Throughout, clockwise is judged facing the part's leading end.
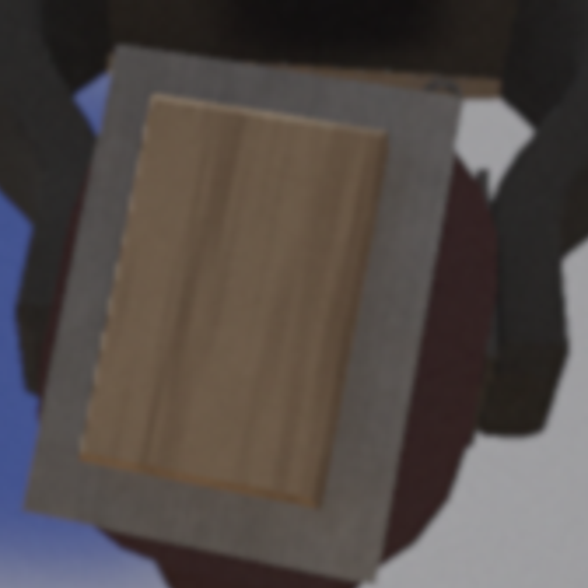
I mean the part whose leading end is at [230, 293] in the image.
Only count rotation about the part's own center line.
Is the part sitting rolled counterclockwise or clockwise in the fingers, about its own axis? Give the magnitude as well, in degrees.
6.5° clockwise
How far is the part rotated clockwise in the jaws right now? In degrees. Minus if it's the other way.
6.5
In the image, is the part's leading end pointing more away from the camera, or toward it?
Toward
